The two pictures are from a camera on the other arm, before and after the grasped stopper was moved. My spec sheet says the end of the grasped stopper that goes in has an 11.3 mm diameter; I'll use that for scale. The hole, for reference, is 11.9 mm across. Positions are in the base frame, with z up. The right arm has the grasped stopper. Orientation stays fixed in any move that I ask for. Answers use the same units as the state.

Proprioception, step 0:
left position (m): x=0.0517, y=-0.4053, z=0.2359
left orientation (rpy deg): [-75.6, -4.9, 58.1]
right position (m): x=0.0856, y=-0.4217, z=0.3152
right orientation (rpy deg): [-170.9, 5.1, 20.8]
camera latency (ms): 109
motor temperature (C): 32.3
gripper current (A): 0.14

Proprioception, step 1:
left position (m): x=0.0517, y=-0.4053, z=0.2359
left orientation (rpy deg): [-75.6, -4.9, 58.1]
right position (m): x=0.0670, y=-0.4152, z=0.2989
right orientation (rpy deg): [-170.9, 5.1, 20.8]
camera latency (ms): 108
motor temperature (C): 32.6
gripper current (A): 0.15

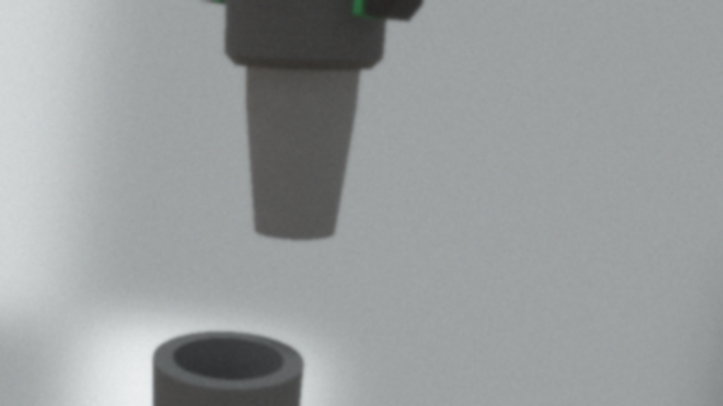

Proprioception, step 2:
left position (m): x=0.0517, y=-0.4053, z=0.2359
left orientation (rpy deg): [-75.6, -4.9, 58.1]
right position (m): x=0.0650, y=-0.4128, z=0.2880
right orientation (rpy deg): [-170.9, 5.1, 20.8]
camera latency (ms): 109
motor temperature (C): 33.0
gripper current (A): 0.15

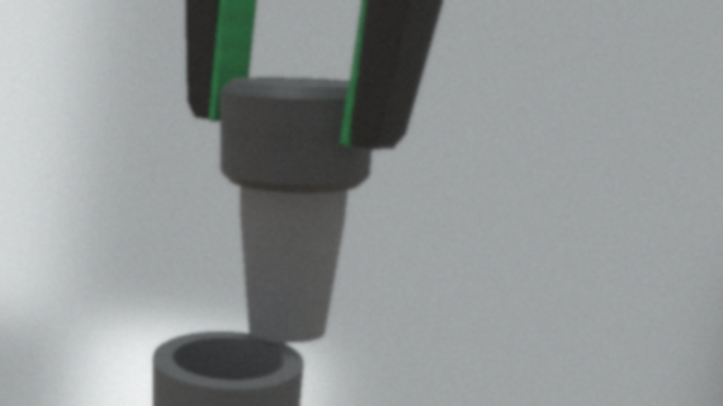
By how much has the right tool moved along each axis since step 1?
x=-0.0020, y=0.0024, z=-0.0109
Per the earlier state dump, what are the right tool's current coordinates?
x=0.0650, y=-0.4128, z=0.2880
